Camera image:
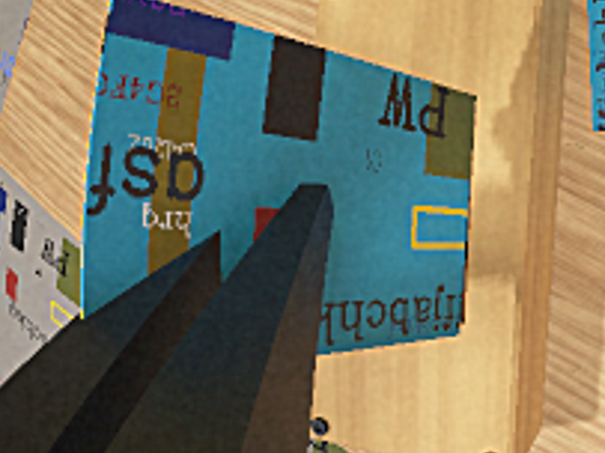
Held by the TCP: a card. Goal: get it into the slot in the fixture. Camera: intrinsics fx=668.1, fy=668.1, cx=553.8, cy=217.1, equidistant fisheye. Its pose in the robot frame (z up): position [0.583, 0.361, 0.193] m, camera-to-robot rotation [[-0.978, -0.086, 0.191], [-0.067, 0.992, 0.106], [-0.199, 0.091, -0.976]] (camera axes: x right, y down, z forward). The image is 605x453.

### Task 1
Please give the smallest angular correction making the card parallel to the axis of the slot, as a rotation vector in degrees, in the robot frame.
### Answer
[-6, -19, 0]
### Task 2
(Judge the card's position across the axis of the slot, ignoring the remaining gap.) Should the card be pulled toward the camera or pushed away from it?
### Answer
pushed
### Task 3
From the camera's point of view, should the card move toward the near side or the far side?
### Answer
Toward the far side.
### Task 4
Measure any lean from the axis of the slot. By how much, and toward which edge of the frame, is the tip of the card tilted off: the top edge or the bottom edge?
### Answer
12° toward the bottom edge
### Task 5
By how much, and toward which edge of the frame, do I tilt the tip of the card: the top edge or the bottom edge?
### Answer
12° toward the top edge
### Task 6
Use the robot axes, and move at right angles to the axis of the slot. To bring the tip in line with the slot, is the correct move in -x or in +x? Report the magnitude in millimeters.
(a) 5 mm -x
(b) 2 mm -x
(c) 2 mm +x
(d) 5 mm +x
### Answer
d
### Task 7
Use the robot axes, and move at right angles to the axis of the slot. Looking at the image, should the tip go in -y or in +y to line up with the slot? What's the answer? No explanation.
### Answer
+y
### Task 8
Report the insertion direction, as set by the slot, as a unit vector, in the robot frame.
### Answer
[0.00, 0.00, -1.00]
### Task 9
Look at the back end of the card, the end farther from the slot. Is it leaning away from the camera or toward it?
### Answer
Away
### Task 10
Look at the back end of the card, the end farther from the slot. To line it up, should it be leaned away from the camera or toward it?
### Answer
Toward it
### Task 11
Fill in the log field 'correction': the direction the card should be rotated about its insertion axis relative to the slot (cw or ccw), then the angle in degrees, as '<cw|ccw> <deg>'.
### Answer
cw 3
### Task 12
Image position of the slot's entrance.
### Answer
(465, 215)
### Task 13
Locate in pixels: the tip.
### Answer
(466, 215)
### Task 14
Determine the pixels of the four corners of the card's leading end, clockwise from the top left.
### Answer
(473, 102), (476, 102), (461, 329), (457, 328)
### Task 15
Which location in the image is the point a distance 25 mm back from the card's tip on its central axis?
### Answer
(388, 208)
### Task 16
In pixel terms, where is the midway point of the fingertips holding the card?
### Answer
(286, 192)
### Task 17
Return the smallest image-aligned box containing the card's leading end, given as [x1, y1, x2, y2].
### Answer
[457, 102, 476, 329]
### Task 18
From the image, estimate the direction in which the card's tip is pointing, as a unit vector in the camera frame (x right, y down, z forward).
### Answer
[0.50, 0.05, 0.86]
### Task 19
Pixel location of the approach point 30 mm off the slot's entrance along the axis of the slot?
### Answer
(418, 228)
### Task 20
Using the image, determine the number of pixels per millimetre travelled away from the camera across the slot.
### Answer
3.8
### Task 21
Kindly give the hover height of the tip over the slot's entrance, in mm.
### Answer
15
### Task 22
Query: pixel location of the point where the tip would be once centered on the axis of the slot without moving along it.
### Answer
(444, 221)
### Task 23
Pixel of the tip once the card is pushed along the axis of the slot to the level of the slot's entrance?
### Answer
(485, 210)
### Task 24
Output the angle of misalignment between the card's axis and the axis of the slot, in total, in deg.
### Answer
20
